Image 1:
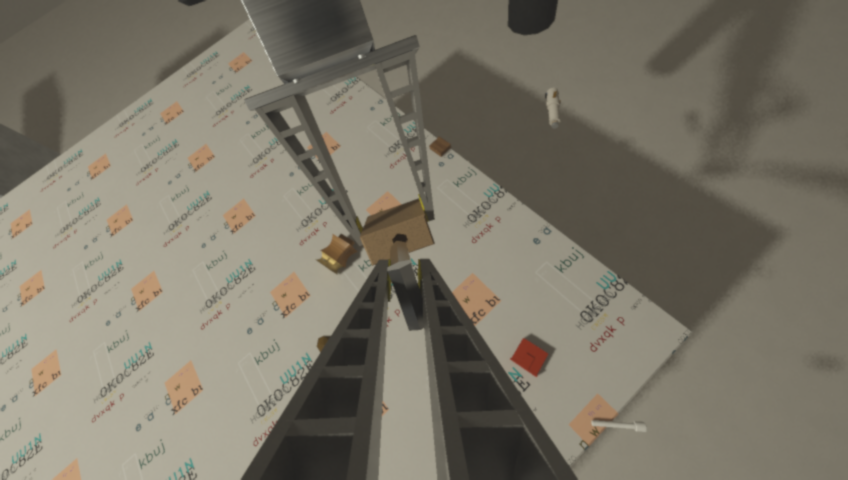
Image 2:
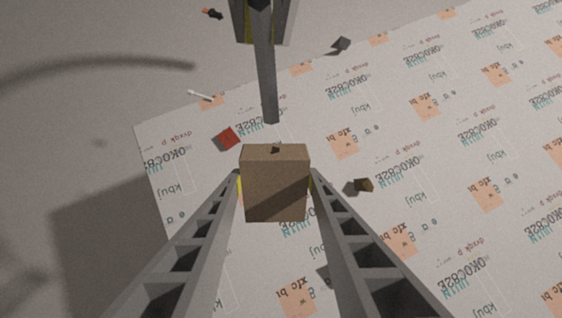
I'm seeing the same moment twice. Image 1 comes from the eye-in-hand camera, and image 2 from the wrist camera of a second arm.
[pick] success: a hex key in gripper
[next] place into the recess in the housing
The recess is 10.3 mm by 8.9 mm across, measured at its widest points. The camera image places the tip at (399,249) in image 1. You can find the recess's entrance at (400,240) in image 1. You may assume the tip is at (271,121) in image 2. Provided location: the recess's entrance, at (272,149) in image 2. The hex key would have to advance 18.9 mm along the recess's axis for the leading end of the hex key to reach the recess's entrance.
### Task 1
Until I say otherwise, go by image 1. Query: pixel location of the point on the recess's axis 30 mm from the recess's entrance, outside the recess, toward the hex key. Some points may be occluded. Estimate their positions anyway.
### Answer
(401,259)
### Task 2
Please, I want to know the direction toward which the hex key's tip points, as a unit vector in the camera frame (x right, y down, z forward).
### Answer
[-0.09, -0.15, 0.98]
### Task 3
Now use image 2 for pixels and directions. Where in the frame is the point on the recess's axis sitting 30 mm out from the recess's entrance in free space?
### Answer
(271,100)
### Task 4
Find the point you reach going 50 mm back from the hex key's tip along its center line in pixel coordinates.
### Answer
(260,9)
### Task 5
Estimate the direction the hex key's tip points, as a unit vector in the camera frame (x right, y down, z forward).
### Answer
[0.07, 0.77, 0.63]
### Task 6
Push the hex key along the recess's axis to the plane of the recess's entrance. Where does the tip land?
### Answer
(272,151)
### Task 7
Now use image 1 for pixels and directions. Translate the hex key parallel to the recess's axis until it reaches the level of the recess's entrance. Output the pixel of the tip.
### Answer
(399,238)
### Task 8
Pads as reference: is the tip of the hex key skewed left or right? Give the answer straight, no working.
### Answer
left
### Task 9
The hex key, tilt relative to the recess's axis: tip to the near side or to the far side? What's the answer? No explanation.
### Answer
far side
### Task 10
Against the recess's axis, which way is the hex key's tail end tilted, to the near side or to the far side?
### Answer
near side
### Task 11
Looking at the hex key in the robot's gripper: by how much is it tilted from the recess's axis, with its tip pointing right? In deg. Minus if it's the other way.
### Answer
-1
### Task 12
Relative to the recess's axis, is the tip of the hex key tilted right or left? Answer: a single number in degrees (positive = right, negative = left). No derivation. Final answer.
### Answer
-1
